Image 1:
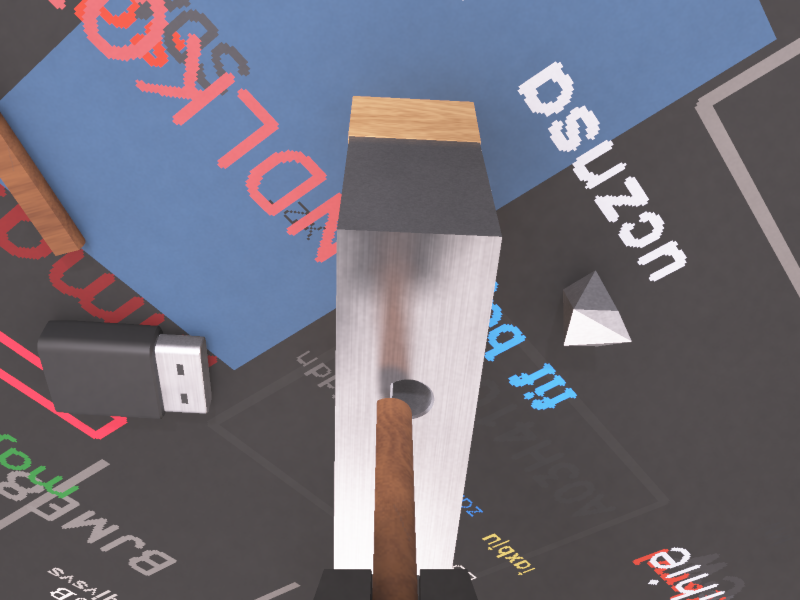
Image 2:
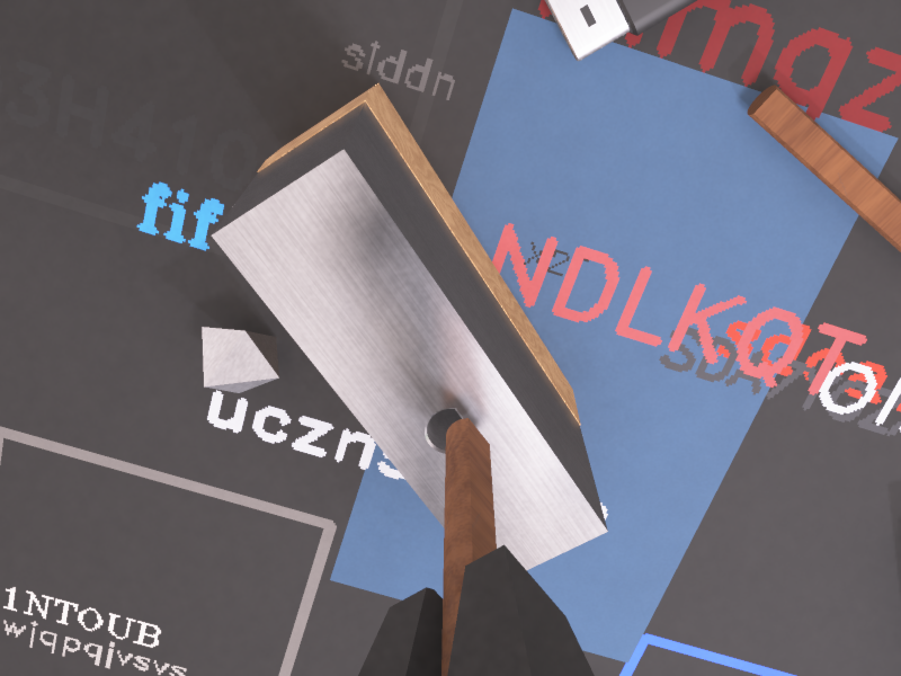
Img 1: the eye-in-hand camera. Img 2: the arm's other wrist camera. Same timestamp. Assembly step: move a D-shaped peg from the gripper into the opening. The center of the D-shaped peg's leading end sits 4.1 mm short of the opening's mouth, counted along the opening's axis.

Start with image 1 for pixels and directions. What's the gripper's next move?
Turn the D-shaped peg 3° clockwise, as seen from its rear end. Move the D-shaped peg 3.1 mm right. Then guide it straight in.
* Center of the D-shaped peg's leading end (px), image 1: (389, 414)
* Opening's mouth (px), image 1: (407, 399)
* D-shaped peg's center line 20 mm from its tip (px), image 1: (389, 509)
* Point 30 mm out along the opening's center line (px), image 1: (410, 544)
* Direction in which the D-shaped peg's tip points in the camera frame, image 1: [0.00, -0.57, 0.82]
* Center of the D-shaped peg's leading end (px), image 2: (468, 437)
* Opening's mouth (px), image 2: (451, 431)
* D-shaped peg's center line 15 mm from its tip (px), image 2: (470, 492)
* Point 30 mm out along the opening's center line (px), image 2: (453, 550)
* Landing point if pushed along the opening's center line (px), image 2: (468, 424)
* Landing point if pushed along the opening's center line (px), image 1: (389, 398)
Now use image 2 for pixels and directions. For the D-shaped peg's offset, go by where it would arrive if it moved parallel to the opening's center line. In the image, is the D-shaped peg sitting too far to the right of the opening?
Yes
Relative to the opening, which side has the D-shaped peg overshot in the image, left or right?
Right
